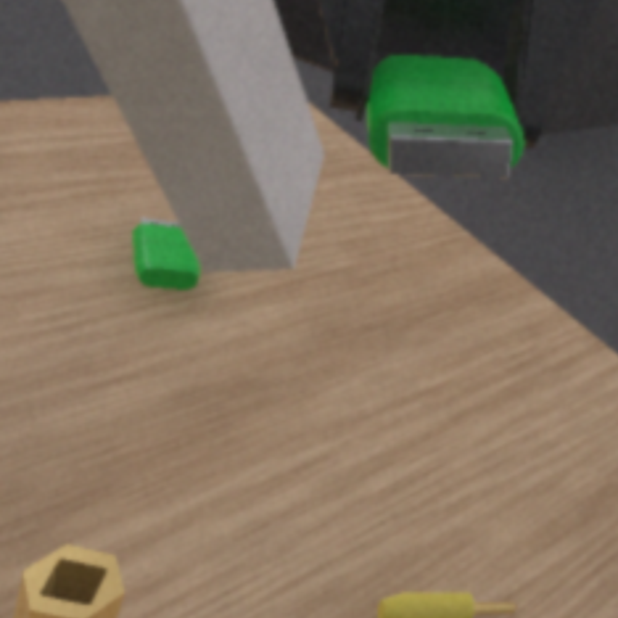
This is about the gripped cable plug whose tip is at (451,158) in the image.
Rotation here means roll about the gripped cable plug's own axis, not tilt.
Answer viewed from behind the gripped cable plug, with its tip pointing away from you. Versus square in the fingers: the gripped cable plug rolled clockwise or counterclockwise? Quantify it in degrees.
clockwise, 10°
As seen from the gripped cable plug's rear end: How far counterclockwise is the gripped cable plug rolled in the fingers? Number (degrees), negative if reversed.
-10
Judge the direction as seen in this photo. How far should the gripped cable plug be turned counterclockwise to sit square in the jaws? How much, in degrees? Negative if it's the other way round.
-10
